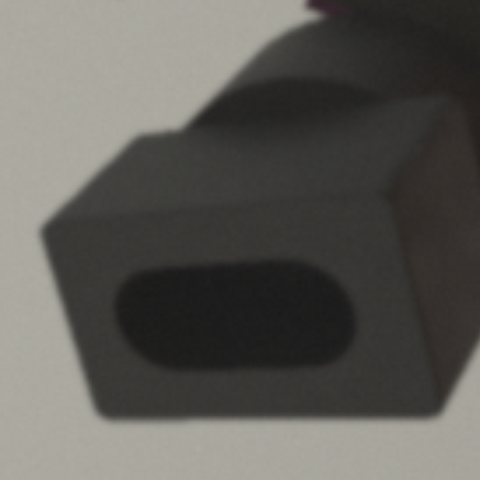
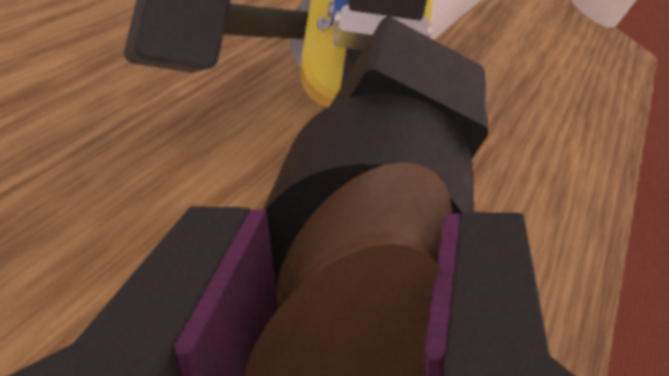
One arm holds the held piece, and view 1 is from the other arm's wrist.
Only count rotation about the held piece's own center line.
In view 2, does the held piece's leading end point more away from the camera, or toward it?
away

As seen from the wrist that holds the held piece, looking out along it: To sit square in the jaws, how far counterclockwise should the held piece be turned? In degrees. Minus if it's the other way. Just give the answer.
31

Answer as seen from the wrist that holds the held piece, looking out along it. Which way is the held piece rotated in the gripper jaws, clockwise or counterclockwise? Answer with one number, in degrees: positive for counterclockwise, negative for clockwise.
-31

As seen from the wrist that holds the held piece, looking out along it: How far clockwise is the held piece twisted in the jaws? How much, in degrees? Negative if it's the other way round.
31
